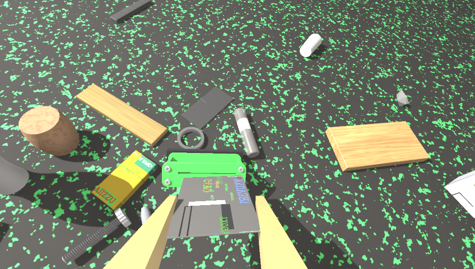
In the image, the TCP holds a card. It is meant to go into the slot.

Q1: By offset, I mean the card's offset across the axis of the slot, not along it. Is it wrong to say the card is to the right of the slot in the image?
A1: No
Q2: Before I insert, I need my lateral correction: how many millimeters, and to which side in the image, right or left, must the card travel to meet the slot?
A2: 5 mm, left
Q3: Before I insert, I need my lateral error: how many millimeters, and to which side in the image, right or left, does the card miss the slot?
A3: 5 mm, right
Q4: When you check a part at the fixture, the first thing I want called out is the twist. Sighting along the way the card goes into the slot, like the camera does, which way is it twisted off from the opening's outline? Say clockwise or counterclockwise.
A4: counterclockwise
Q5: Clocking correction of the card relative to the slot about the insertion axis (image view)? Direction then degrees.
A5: CW 3 deg
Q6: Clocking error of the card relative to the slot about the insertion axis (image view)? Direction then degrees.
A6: CCW 3 deg
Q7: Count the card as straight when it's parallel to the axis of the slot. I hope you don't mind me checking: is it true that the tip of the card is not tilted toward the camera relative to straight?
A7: No
